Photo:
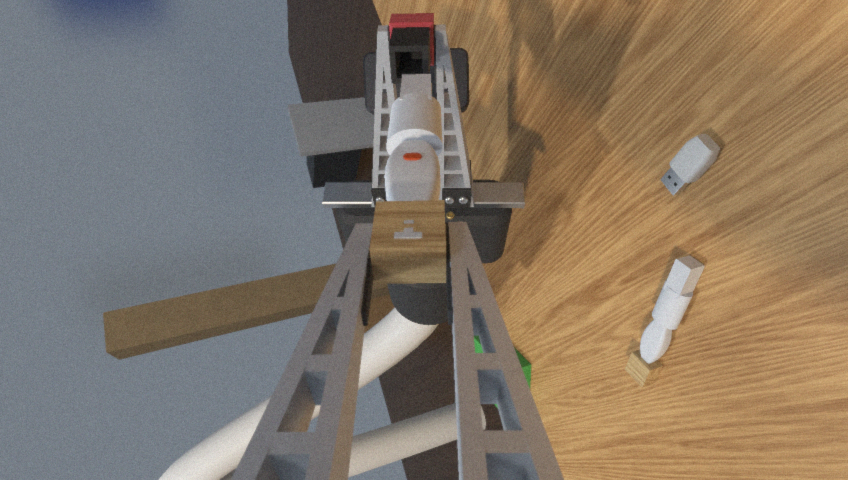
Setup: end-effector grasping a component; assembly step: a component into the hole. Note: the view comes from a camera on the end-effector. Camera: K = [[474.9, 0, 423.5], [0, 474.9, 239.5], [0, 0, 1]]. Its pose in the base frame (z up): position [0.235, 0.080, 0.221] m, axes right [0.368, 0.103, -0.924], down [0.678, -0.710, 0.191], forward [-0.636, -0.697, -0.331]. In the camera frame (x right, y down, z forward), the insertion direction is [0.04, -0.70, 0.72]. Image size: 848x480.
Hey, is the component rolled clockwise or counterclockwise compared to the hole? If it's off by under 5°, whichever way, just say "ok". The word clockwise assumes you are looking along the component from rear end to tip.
ok
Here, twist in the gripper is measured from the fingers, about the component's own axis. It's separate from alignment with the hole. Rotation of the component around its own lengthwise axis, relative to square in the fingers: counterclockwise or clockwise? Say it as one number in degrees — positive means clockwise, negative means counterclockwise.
0
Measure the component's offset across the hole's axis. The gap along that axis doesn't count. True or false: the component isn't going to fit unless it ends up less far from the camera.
False
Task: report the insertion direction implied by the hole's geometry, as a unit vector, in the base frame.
[-0.91, 0.00, -0.41]
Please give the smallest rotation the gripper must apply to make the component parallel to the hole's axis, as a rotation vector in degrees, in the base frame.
[2, -1, -4]
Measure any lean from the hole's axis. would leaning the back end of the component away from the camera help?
yes
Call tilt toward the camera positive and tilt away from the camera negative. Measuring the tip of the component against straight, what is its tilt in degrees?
-4°
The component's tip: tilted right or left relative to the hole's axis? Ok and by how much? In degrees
Left, 1°
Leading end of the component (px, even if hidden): (417, 87)
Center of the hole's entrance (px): (409, 65)
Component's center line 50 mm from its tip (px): (413, 159)
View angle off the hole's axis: 24°
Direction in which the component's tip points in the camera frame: [0.01, -0.65, 0.76]
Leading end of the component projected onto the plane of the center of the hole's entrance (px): (419, 64)
